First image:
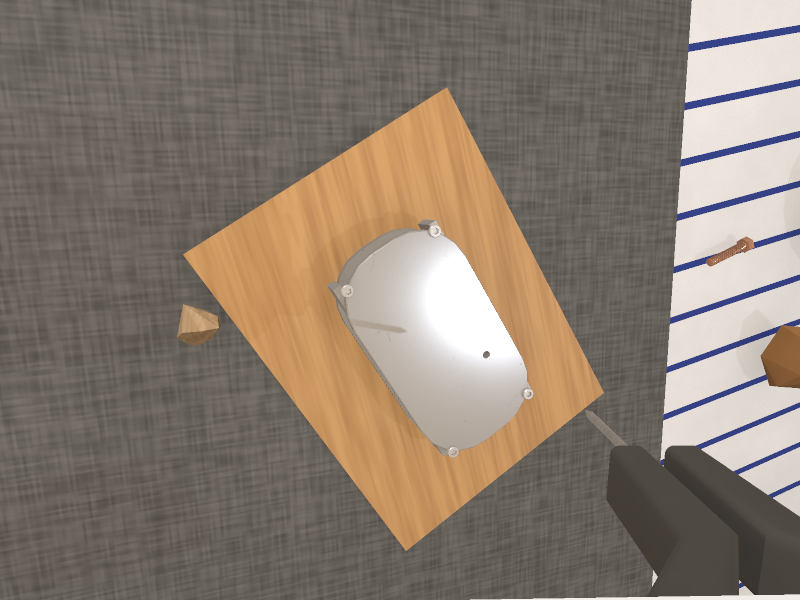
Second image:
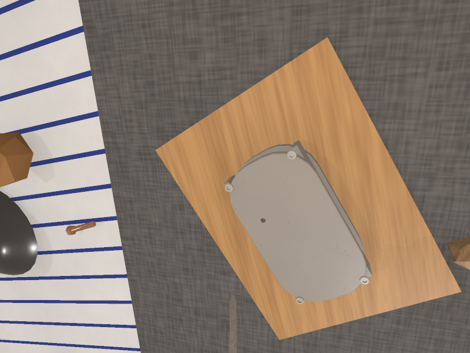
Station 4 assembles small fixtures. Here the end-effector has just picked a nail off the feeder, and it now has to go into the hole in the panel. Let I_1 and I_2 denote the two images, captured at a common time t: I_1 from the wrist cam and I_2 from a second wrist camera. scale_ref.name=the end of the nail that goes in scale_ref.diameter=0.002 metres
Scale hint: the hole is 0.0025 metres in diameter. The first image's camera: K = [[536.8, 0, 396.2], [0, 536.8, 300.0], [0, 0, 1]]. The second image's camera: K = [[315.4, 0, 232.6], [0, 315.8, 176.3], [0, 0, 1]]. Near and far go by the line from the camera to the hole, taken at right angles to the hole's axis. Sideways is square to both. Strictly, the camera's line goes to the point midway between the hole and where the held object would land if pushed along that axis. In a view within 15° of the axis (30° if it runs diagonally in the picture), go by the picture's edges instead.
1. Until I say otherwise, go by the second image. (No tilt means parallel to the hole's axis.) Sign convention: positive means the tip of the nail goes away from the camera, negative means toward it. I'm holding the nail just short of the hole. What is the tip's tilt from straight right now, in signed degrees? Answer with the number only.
5
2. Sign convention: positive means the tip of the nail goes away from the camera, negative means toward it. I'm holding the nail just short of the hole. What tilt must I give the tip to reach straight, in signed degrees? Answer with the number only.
-5
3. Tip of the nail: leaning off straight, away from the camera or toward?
Away
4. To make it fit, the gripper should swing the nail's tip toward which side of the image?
Right
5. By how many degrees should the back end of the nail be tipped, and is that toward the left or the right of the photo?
15°, toward the left.
